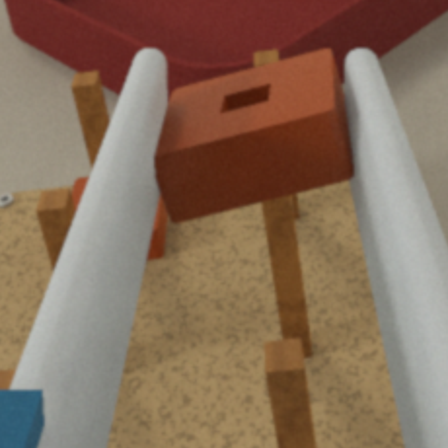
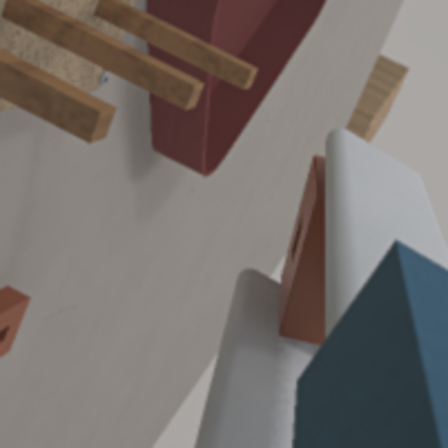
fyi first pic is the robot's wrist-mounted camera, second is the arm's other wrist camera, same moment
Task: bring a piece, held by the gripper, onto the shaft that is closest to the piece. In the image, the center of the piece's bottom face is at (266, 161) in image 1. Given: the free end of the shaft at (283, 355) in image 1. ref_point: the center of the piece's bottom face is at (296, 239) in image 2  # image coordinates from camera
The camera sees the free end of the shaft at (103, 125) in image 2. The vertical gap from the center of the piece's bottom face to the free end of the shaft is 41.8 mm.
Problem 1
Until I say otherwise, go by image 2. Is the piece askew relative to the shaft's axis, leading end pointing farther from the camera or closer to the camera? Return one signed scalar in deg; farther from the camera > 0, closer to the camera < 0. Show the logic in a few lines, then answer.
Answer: If it were straight, the piece would be seen about 86° from end-on
It's seen about 95° from end-on
Its rear end leans 95 - 86 = 9° farther from the camera, so its leading end points closer to the camera
So: -9

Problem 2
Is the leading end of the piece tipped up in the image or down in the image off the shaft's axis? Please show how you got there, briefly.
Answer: Leading end at (296, 239)
10 mm back along its center line: (350, 252)
If it were straight, that would be at (346, 265)
The difference has a component of 13.2 px up in the image
At about 5.56 px/mm, that's 13.2 / 5.56 = 2.4 mm
Its rear end leans asin(2.4 / 10) = 14° that way, so its leading end points down in the image
So: Down
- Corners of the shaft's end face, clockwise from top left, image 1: (264, 341), (301, 337), (303, 368), (265, 372)
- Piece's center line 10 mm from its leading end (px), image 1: (246, 101)
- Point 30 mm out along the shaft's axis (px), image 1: (261, 218)
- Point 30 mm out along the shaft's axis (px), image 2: (245, 198)
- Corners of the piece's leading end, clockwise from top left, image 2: (313, 152), (317, 191), (277, 338), (280, 277)
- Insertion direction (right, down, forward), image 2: [-0.89, -0.45, 0.09]
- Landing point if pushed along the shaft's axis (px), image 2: (96, 136)
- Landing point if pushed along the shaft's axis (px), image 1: (295, 360)

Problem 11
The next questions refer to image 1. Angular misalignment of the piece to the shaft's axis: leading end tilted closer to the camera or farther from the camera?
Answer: Closer

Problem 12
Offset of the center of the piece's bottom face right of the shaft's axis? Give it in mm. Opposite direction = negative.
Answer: 1.9

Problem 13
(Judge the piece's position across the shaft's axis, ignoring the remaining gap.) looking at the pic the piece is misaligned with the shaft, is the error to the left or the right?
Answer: to the right
